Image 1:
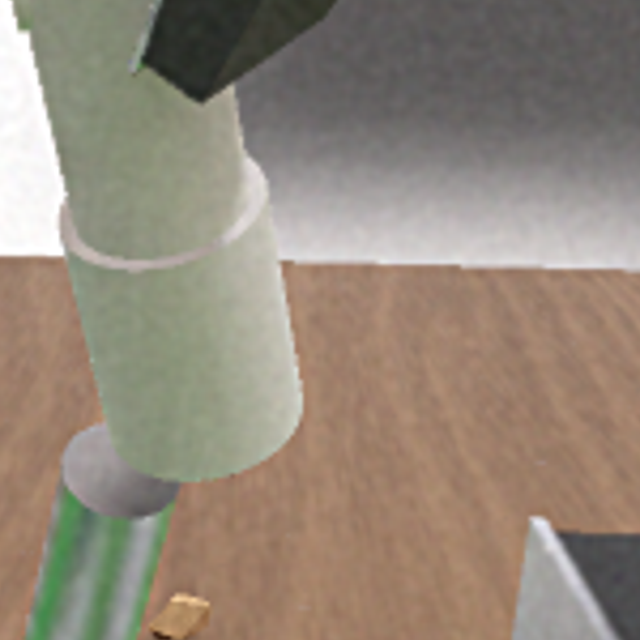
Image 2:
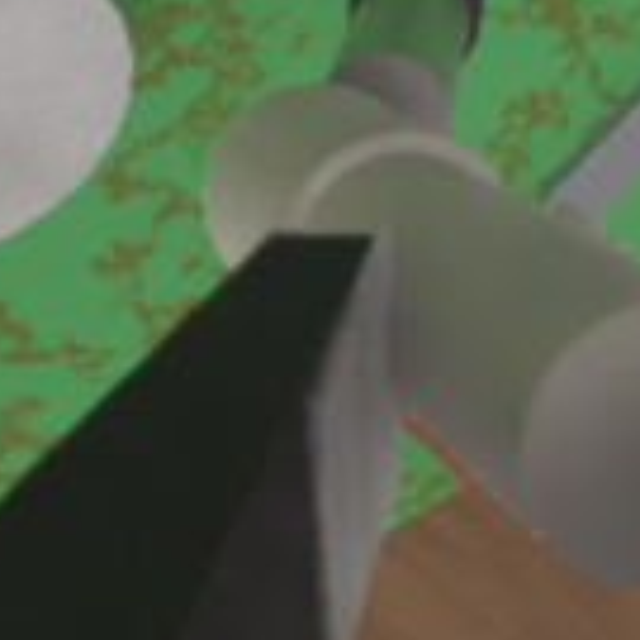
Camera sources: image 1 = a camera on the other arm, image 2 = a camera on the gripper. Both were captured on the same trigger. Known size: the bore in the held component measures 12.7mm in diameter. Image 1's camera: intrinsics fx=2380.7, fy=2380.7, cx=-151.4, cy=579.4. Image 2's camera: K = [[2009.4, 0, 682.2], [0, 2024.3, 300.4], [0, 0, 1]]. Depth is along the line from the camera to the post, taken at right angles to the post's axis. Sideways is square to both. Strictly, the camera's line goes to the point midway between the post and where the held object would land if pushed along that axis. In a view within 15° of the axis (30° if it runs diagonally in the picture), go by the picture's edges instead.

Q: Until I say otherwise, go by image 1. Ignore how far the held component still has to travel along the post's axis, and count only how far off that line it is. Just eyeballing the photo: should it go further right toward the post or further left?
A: It should go further left.

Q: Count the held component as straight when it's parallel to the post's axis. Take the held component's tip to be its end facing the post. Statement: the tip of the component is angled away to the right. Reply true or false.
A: true

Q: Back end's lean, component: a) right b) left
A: b

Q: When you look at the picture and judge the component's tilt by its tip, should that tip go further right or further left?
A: The tip should go further left.

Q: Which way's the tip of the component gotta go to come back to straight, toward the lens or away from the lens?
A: Away
